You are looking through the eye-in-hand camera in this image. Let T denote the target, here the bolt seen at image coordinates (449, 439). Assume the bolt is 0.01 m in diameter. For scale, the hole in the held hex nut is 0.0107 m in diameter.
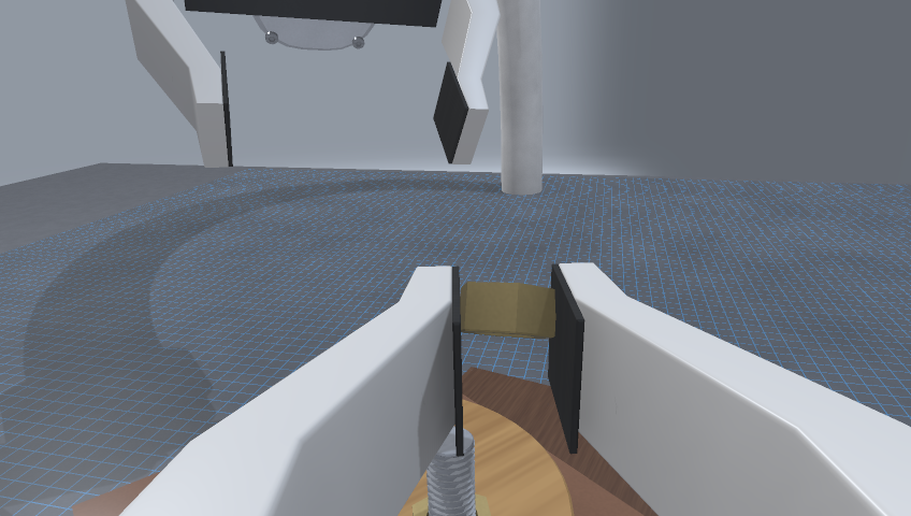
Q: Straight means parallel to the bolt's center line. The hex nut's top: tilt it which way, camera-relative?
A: Toward the camera.

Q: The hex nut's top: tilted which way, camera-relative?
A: Away from the camera.

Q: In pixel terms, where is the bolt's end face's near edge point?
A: (448, 454)

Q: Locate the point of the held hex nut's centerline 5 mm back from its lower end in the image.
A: (506, 307)

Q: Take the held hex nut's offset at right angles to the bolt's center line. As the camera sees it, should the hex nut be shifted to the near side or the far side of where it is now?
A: the far side

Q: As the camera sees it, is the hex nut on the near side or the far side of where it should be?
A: the near side

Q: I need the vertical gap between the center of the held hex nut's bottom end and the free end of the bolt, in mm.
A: 23

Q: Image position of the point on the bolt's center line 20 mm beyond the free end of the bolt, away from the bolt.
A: (446, 348)

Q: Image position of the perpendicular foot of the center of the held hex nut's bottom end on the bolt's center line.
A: (446, 332)

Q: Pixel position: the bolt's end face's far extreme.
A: (450, 425)

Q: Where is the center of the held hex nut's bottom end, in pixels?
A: (504, 335)

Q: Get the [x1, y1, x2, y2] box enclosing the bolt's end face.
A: [425, 425, 474, 454]

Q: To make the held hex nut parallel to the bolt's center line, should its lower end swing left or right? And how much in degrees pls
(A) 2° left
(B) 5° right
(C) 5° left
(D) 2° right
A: B

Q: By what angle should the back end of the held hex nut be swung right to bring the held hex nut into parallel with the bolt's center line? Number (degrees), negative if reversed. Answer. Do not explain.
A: -5

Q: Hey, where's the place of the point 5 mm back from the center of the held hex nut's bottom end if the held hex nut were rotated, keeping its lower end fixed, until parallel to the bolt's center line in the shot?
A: (504, 309)

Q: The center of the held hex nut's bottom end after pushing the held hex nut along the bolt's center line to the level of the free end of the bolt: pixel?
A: (504, 443)

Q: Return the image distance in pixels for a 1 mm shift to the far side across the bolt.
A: 3.1

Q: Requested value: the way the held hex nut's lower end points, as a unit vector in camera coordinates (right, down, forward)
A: [-0.07, 0.98, -0.16]
